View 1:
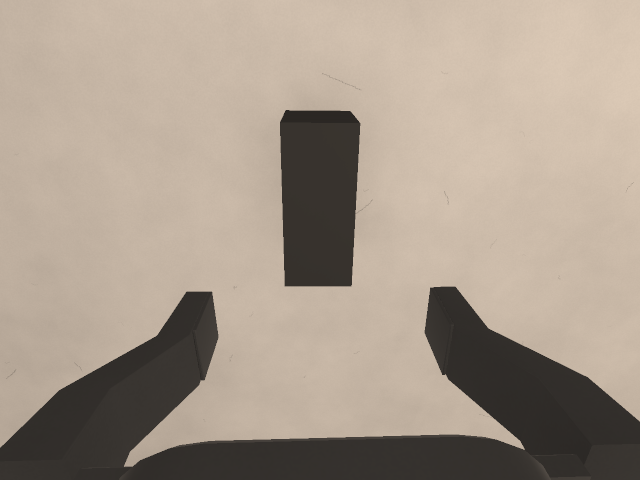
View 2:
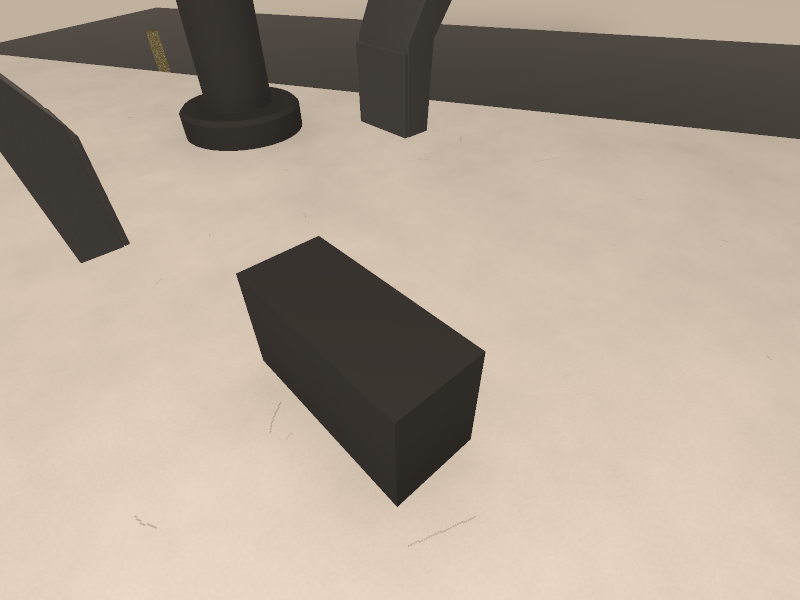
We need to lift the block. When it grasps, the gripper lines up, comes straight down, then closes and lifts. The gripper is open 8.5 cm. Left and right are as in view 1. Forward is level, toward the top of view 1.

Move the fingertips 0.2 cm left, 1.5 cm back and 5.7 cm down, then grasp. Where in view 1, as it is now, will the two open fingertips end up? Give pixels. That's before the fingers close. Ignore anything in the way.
[236, 276] and [391, 273]

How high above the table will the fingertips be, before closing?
2.0 cm

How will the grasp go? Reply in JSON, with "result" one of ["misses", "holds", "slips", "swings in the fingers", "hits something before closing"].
{"result": "holds"}

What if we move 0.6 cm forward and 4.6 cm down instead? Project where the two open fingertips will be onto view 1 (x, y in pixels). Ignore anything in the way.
[234, 250] and [403, 247]

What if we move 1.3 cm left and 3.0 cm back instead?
[193, 371] and [389, 367]

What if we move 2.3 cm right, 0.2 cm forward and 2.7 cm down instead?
[277, 276] and [460, 273]

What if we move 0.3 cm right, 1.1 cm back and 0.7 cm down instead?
[228, 326] and [425, 322]

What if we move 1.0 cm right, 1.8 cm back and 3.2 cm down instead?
[253, 306] and [424, 302]

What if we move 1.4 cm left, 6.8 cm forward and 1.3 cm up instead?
[133, 150] and [419, 146]

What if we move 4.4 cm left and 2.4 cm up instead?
[71, 359] and [320, 353]
